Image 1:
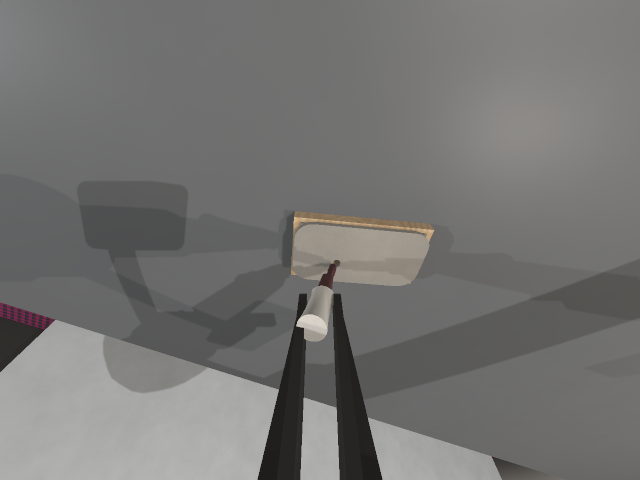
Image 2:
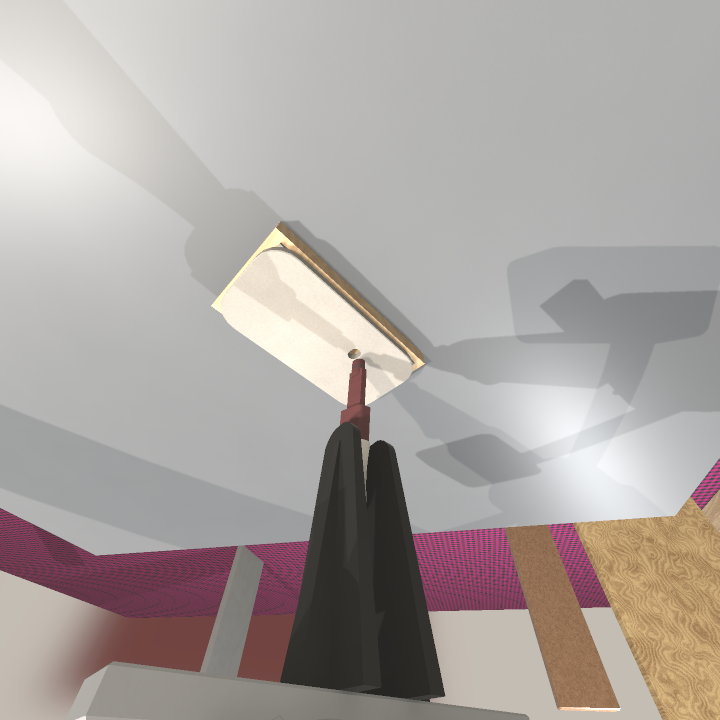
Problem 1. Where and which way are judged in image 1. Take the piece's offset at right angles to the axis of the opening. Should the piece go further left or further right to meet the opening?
right
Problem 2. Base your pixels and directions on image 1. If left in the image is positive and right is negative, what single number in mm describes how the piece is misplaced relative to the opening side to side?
+3 mm
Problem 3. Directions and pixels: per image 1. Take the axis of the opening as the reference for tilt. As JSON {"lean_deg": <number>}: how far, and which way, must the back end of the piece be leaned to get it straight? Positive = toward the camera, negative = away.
{"lean_deg": -18}
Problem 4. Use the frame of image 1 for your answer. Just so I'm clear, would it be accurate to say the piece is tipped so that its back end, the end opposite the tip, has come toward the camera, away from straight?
Yes
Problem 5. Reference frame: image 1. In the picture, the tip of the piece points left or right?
right
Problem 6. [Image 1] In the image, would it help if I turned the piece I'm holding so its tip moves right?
No
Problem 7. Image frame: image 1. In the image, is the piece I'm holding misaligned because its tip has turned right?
Yes
